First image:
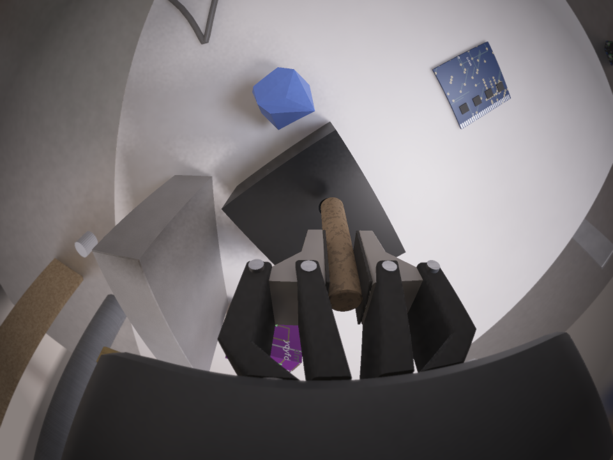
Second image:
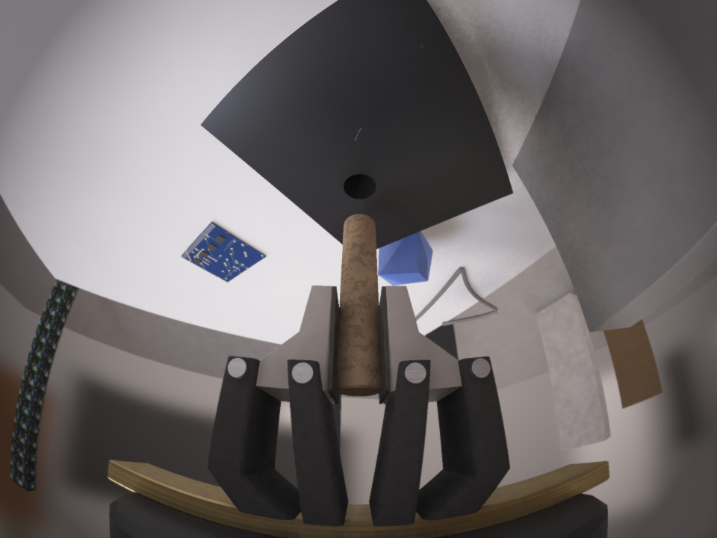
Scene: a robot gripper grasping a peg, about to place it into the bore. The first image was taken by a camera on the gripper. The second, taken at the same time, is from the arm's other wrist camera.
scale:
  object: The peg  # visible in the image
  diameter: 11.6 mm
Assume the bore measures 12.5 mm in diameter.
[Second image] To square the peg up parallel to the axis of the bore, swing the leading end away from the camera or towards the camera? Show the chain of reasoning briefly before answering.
If it were straight, the peg would be seen about 46° from end-on
It's seen about 43° from end-on
Its tail end leans 46 - 43 = 3° towards the camera, so its leading end points away from the camera
Answer: towards
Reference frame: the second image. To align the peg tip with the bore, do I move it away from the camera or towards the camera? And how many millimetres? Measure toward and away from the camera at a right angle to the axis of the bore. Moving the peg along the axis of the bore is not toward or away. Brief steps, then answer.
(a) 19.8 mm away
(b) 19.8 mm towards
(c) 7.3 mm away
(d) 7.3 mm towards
The second image: leading end at (359, 224), bore at (359, 187)
The first image: leading end at (332, 206), bore at (329, 207)
Let g be the gap along the axis, d the offset away from the second image's camera, and s the offset to the right in the second image
s ≈ 0.0 mm
In the second image it looks 14.0 mm out along the axis: 0.62 g + 0.78 d = 14.0
In the first image it looks -0.2 mm out along the axis: 0.46 g - 0.87 d - 0.17 s = -0.2
Solving: g = 13.4 mm, d = 7.3 mm
Answer: d
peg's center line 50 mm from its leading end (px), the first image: (342, 279)
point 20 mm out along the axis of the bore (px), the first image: (332, 225)
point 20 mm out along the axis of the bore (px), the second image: (359, 224)
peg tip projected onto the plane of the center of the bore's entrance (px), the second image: (359, 201)
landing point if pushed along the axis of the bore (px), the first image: (330, 196)
